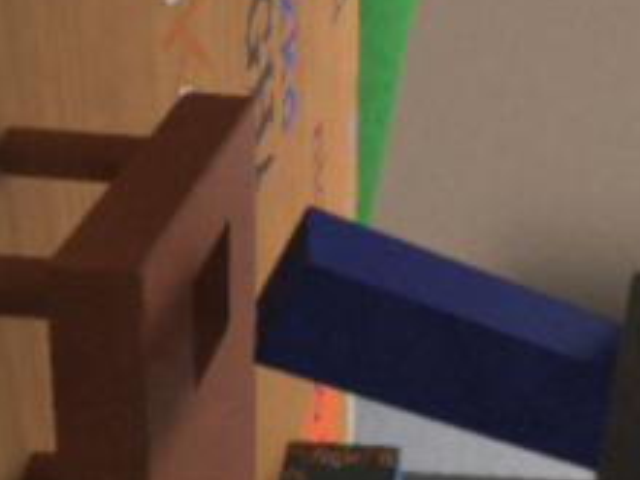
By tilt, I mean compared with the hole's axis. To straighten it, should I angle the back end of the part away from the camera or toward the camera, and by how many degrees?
Toward the camera, 24 degrees
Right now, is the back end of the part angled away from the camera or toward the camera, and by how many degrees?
Away from the camera, 24 degrees
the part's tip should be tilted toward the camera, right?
no
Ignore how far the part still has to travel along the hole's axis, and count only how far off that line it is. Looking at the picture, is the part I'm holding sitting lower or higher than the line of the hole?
higher
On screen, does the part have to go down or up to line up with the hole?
Down
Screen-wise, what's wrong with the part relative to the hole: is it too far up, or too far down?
It's too far up on the screen.
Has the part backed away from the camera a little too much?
Yes
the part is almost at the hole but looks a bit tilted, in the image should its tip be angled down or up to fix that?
its tip should be angled down.
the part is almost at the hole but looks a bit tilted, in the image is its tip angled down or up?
its tip is angled up.
